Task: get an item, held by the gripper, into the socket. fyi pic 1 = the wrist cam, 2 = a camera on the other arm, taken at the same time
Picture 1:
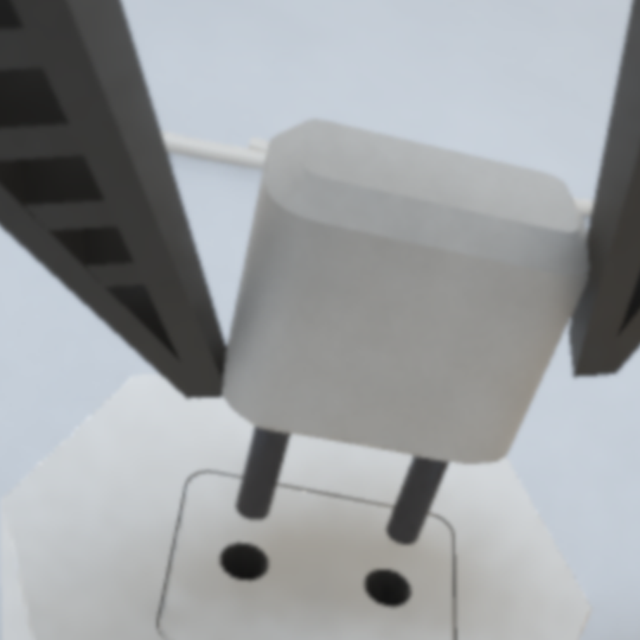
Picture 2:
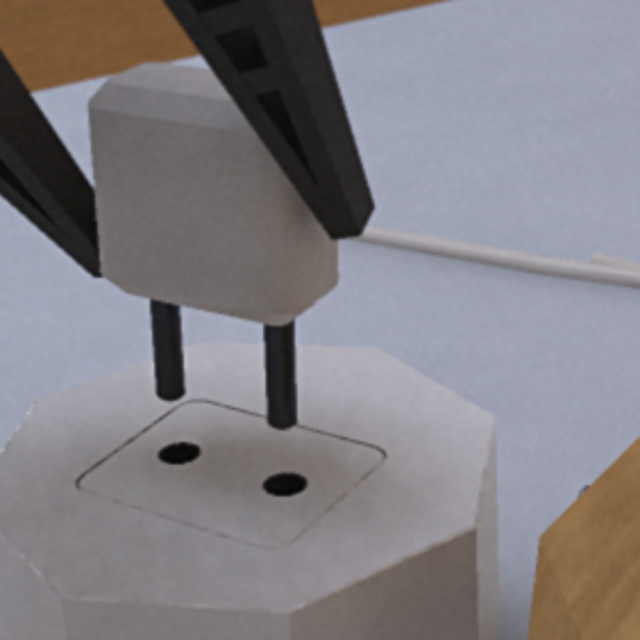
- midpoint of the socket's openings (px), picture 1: (316, 574)
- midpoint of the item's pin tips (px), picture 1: (327, 523)
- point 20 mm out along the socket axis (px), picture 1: (350, 467)
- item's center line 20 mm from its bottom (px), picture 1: (367, 400)
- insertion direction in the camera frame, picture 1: [-0.24, 0.64, 0.73]
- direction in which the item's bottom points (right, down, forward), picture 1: [-0.26, 0.68, 0.69]
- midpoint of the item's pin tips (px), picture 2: (225, 410)
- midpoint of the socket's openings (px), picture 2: (231, 468)
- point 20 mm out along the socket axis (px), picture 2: (218, 345)
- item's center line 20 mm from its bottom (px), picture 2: (219, 281)
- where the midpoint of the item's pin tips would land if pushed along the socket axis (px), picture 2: (231, 465)
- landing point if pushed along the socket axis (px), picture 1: (313, 569)

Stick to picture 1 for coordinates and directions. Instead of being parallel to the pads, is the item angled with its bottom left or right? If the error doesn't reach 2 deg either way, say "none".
left

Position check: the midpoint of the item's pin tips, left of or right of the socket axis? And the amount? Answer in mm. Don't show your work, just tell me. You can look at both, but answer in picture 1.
left, 0.7 mm

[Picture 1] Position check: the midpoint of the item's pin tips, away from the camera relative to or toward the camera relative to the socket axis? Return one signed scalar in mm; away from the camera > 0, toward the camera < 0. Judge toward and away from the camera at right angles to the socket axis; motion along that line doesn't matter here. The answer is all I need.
0.7

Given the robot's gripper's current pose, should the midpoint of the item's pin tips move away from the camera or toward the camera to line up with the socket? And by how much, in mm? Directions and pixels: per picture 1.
toward, 0.7 mm

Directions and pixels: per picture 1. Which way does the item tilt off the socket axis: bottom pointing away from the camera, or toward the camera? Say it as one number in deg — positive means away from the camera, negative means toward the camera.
-3

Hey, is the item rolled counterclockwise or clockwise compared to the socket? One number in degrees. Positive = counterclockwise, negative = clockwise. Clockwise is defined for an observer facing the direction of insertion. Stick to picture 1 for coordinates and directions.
3

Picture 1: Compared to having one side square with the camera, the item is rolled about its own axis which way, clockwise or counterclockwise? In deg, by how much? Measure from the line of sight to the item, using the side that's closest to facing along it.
counterclockwise, 13 deg

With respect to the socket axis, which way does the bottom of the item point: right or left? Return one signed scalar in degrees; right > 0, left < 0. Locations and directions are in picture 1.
-1

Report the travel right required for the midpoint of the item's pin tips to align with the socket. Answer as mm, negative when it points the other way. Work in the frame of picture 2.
-0.1
